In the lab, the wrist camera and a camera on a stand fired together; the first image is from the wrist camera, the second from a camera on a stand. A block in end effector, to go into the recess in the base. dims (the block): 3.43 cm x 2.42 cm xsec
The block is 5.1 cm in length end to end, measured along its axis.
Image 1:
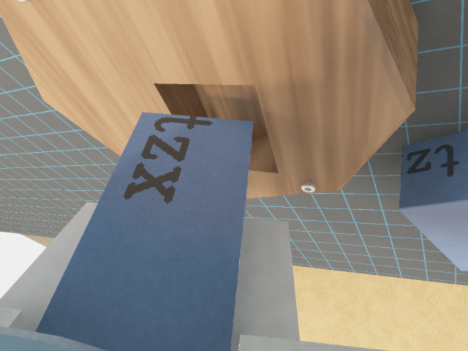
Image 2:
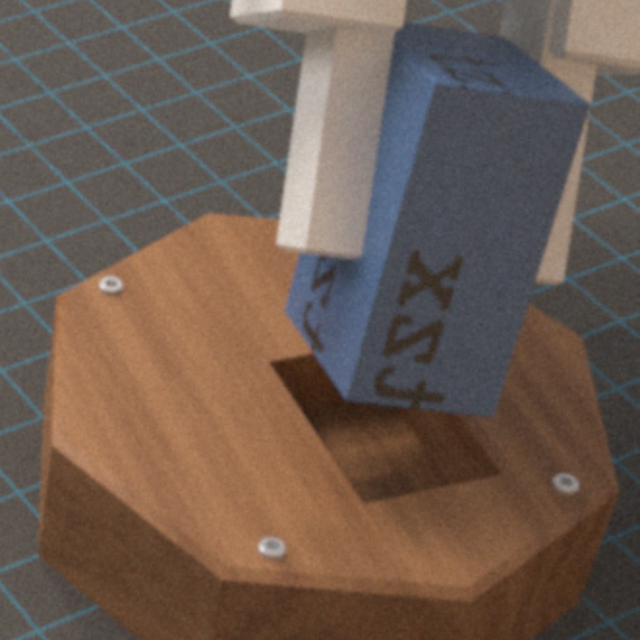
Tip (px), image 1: (199, 173)
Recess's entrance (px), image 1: (222, 133)
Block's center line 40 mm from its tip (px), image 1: (161, 333)
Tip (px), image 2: (384, 363)
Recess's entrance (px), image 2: (382, 416)
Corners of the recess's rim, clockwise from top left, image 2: (268, 361), (399, 336), (502, 474), (363, 504)
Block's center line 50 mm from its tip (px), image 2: (469, 66)
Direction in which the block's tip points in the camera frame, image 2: [-0.17, 0.90, 0.39]
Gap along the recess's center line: 13 mm
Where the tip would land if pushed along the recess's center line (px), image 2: (369, 420)
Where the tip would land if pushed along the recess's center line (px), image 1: (214, 133)
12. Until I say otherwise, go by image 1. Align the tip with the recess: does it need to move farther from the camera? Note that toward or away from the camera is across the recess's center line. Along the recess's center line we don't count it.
No
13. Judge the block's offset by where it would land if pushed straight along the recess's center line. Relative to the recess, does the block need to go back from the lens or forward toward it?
Forward toward the lens, 1 mm.
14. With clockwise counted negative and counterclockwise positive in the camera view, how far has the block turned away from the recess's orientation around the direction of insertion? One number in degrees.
-13°
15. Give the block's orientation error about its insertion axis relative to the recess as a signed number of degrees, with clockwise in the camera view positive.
13°
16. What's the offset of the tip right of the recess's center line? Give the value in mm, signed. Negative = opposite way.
-2
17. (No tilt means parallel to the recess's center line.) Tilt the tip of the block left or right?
Right
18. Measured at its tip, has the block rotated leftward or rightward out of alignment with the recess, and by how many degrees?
Leftward, 5°
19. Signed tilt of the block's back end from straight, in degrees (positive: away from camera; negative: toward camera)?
-19°
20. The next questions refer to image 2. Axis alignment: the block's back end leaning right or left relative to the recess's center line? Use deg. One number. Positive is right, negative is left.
2
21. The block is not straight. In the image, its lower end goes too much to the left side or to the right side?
left
